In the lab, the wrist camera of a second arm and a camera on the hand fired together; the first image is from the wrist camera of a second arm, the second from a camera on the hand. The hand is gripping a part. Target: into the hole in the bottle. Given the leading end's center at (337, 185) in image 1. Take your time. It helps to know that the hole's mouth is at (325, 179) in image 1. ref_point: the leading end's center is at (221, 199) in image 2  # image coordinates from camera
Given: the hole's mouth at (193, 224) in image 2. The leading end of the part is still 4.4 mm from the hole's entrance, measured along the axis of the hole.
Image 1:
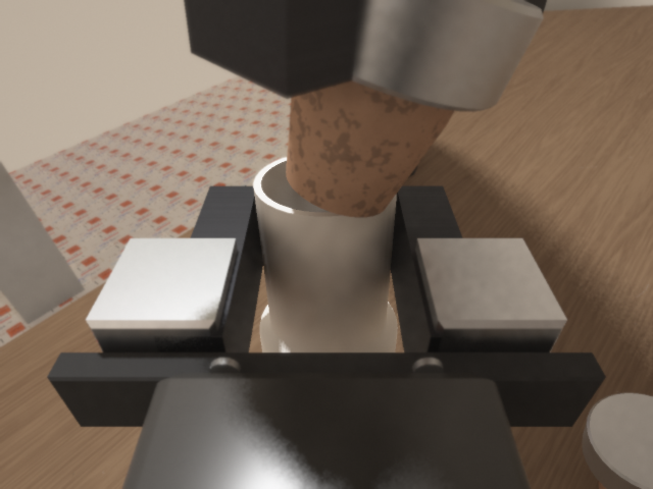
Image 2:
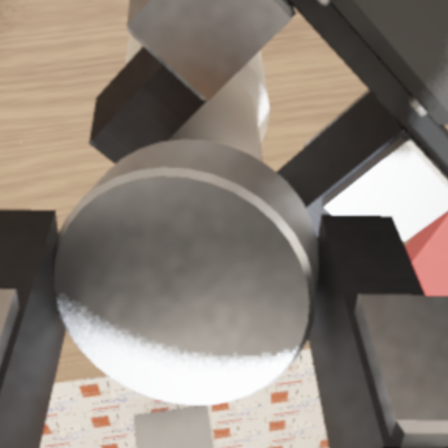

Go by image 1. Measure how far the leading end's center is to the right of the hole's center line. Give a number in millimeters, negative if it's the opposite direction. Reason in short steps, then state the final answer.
Leading end at (337, 185), hole at (325, 179)
Gap along the axis ≈ 4.4 mm
Pushed straight in, it lands at (337, 202)
Its miss has a component of 12.0 px to the right
Scale that way ≈ 4.12 px/mm
Offset = 12.0 / 4.12 = 2.9 mm
Final answer: 2.9
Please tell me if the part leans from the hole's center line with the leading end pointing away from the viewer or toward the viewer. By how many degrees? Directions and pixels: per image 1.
2° away
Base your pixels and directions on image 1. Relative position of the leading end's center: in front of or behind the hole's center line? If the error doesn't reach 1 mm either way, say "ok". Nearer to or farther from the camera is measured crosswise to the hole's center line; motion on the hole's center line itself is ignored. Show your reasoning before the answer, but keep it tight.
Image 1: leading end at (337, 185), hole at (325, 179)
Image 2: leading end at (221, 199), hole at (193, 224)
Let g be the gap along the axis, d the offset away from image 1's camera, and s the offset to the right in image 1
s ≈ 2.9 mm
In image 1 it looks -1.4 mm out along the axis: 0.9 g + 0.45 d - 0.01 s = -1.4
In image 2 it looks 6.2 mm across the axis (right is positive): -0.7 d - 0.72 s = 6.2
Solving: g = 4.4 mm, d = -11.8 mm
Final answer: in front
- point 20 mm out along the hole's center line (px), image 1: (323, 100)
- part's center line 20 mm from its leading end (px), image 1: (368, 101)
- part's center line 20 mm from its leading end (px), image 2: (204, 237)
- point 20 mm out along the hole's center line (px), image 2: (193, 282)
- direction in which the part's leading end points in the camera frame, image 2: [0.20, -0.49, 0.85]
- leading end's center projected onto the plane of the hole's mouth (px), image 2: (220, 188)
